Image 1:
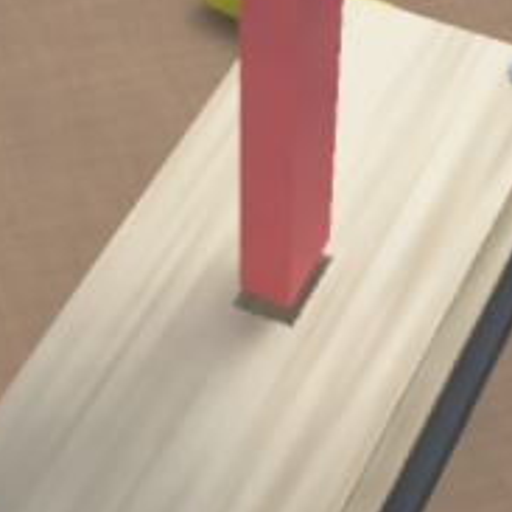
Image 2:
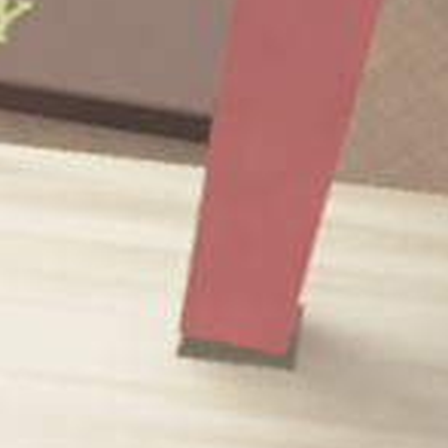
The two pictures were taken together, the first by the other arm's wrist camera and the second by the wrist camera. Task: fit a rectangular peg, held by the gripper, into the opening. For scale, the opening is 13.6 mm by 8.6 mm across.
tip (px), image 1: (284, 262)
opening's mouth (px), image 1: (283, 280)
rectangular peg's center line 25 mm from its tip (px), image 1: (288, 149)
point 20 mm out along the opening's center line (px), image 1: (287, 175)
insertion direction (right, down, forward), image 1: [0.00, 0.74, 0.67]
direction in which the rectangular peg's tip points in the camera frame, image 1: [0.01, 0.64, 0.77]
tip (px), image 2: (237, 315)
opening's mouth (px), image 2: (241, 329)
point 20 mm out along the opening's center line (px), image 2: (237, 237)
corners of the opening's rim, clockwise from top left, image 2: (190, 290), (304, 303), (293, 369), (176, 355)
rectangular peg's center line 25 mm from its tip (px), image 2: (265, 189)
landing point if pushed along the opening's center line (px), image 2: (238, 329)
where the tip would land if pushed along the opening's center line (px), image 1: (284, 278)
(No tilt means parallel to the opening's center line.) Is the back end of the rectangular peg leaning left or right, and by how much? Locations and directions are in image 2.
Right, 8°
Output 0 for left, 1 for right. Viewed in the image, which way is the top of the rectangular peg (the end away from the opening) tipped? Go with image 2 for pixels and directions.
1
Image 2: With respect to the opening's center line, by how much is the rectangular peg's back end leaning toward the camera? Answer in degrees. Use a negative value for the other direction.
-1
